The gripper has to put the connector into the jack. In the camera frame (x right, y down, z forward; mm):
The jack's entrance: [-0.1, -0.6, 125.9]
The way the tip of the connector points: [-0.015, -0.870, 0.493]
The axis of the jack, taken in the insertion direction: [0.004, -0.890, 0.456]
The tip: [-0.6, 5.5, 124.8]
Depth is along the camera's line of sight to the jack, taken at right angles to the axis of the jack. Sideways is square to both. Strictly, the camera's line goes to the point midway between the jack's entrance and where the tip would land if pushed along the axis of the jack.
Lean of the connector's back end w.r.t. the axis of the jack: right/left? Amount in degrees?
1° right

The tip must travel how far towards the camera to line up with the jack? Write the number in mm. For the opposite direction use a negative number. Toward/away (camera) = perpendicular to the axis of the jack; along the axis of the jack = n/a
1.8

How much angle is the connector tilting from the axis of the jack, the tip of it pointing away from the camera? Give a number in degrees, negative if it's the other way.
2
